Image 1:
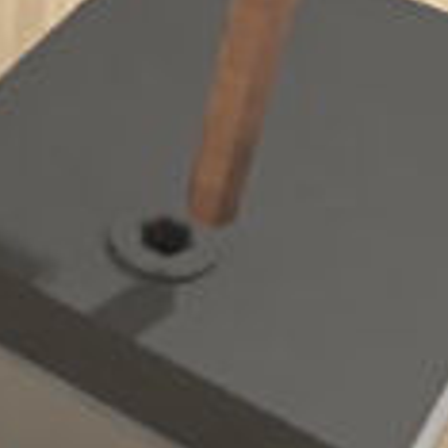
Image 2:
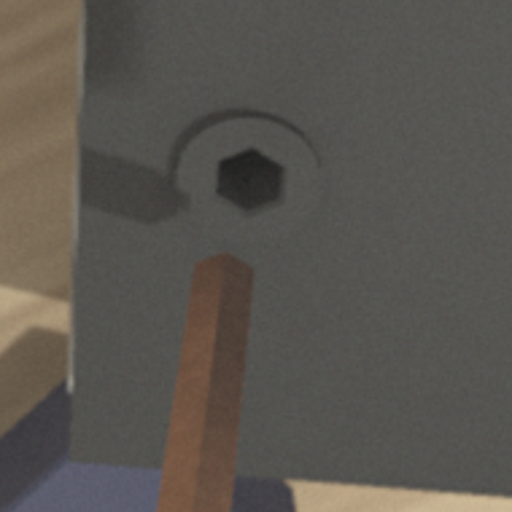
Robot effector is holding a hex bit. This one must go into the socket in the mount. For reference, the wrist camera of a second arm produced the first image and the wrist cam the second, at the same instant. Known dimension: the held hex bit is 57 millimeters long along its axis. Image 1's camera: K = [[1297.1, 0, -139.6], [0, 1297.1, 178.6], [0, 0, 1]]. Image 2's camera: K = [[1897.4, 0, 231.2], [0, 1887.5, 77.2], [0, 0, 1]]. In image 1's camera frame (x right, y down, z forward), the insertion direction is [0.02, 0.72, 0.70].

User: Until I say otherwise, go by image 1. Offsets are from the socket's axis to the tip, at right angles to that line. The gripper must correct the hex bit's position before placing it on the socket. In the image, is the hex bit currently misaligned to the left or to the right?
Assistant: To the right

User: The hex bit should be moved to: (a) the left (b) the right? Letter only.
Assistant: a

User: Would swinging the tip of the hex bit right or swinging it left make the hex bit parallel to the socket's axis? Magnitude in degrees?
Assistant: Right, 1°

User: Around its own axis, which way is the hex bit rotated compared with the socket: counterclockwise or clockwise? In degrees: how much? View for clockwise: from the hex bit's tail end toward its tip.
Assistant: 0°

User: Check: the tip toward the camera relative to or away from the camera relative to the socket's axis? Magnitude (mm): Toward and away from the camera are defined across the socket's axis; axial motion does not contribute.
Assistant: Toward, 2.9 mm

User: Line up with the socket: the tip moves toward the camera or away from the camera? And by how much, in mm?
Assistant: Away, 2.9 mm

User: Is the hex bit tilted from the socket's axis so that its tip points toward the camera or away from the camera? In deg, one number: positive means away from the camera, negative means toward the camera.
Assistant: 1
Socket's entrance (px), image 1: (165, 235)
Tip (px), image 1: (210, 212)
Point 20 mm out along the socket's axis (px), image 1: (193, 100)
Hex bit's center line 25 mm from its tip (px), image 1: (256, 27)
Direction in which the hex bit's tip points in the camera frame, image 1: [0.02, 0.70, 0.71]
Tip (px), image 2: (223, 278)
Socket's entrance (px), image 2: (248, 182)
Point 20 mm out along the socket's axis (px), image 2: (239, 311)
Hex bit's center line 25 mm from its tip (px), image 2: (199, 471)
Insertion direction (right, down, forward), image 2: [0.04, -0.44, 0.90]
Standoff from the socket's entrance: 7.8 mm
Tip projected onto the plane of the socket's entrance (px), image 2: (228, 229)
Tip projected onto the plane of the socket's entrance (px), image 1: (198, 261)
